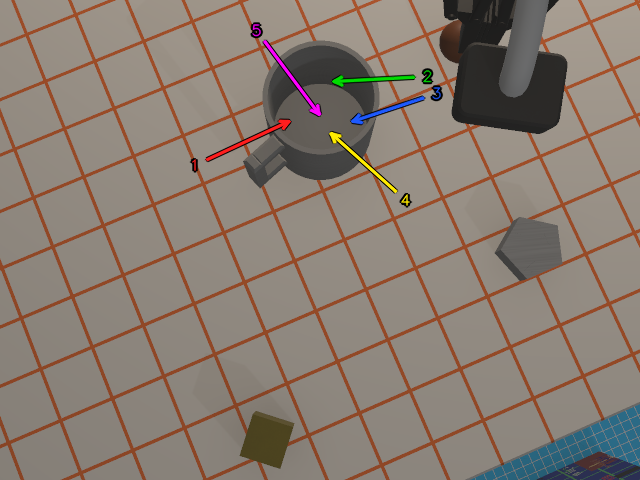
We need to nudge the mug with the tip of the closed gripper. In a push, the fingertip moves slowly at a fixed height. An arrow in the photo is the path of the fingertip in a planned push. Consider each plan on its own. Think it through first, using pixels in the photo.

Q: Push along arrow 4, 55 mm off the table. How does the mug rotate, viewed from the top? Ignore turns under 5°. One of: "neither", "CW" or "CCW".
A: Center of mass: (314, 122)
Path: (395, 191) to (331, 133)
Looking along the push, its line passes 1 mm left of the center of mass.
That leaves almost no lever to turn it.
Answer: neither

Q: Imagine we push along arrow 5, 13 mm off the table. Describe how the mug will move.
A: Center of mass: (314, 122)
Path: (264, 41) to (319, 114)
Looking along the push, its line passes 11 mm left of the center of mass.
Pushing on the left turns it clockwise.
Answer: It slides, and turns clockwise by about 30° (seen from above).
